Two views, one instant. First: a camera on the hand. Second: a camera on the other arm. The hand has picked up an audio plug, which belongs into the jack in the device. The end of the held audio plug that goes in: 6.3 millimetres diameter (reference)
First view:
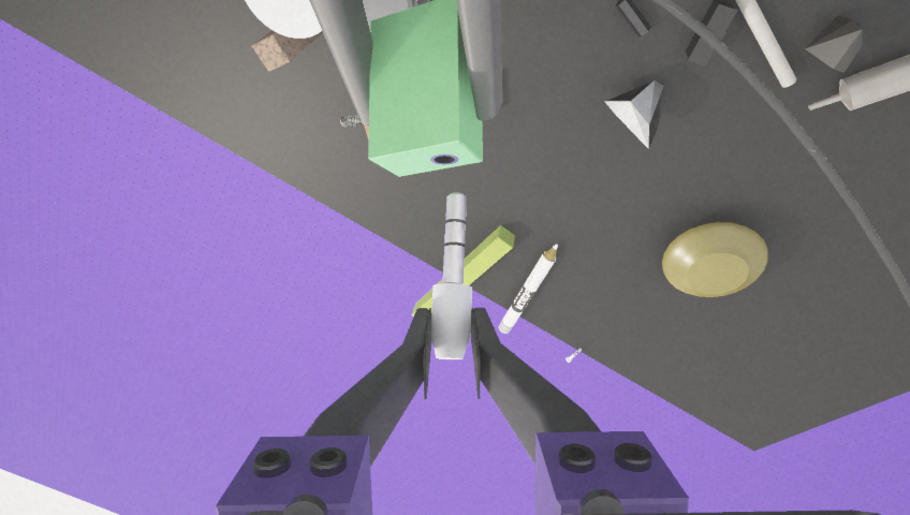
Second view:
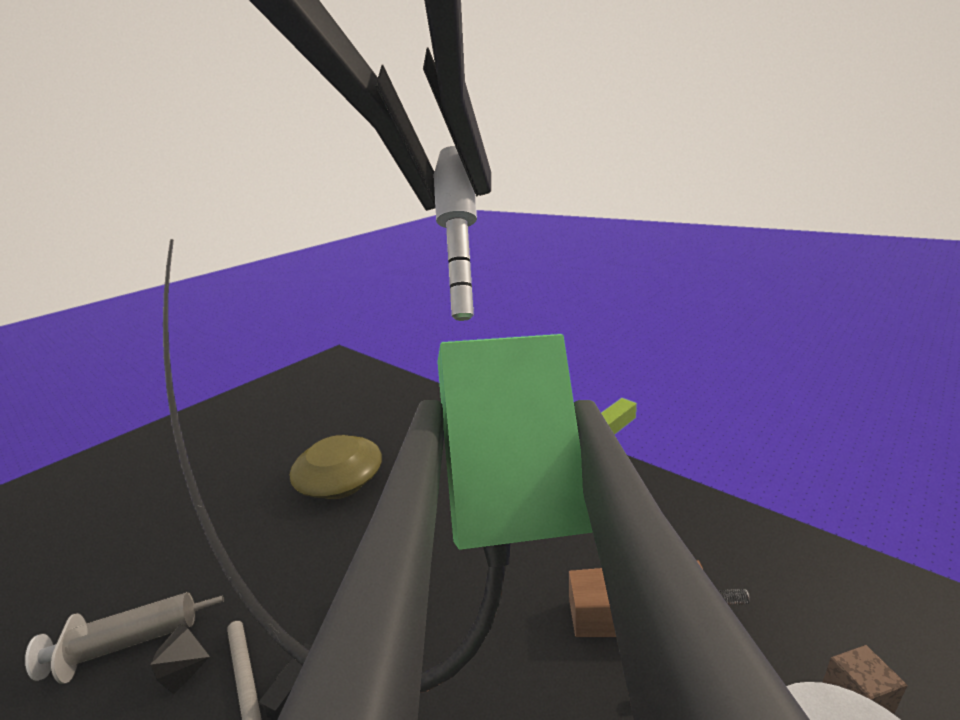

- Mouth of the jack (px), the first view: (444, 159)
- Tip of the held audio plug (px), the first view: (456, 195)
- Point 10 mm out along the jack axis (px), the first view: (444, 189)
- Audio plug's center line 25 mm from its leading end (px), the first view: (453, 271)
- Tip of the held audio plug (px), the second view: (462, 318)
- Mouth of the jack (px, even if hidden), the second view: (475, 350)
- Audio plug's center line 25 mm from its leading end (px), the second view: (457, 236)
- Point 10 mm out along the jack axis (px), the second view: (471, 315)
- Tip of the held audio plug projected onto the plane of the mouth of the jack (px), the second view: (466, 355)
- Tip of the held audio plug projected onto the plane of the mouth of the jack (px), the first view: (456, 163)
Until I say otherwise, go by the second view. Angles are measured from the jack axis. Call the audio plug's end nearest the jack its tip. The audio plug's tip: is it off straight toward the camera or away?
Away, by 4°.
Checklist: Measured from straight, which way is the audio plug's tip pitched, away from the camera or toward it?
The tip is pitched 4° away from the camera.
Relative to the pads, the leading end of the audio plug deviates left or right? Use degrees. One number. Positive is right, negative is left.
-3
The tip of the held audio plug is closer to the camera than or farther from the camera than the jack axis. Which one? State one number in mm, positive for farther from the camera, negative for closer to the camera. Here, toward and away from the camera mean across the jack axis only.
4.3
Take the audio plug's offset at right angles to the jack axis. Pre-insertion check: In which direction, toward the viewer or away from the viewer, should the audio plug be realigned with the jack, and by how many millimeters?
Toward the viewer, 4.3 mm
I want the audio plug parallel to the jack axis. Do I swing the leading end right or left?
Right
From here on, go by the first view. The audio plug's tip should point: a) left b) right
a
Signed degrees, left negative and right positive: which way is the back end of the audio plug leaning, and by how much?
-3°
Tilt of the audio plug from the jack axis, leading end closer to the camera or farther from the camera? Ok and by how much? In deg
3° farther
